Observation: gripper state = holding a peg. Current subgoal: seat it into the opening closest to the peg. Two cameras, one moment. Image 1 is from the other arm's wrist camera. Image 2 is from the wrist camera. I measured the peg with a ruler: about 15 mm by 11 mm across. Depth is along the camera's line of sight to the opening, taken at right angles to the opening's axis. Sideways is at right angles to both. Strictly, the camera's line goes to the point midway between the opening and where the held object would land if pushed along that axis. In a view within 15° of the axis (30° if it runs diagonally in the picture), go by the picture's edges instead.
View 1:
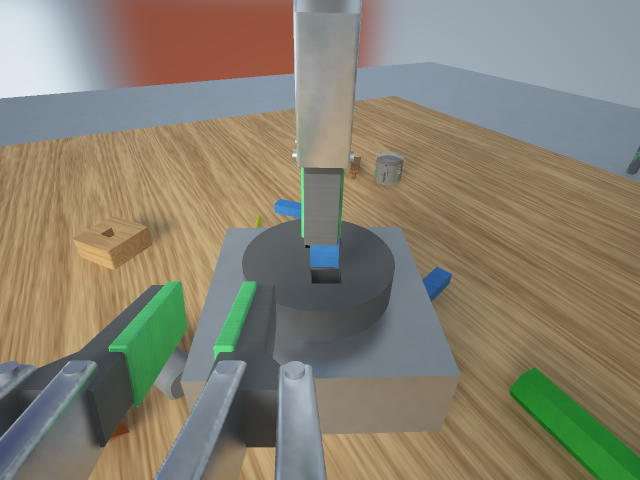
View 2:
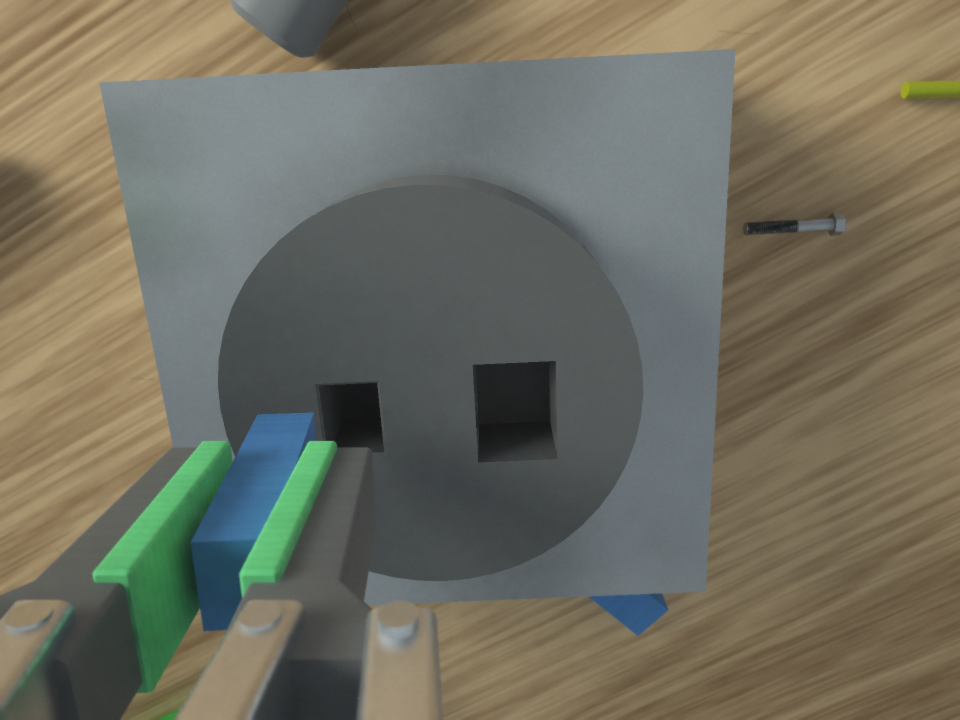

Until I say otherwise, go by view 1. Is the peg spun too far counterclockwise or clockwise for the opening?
Clockwise
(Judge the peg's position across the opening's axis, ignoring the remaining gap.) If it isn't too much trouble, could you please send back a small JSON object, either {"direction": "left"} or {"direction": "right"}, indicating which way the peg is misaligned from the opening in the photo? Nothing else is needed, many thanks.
{"direction": "left"}
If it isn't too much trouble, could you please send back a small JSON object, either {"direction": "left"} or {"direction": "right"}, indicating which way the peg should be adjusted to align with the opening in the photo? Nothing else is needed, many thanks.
{"direction": "right"}
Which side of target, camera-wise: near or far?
Near.
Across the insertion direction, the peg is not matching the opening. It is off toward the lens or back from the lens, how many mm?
Toward the lens, 9.6 mm.
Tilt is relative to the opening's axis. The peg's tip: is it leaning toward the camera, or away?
toward
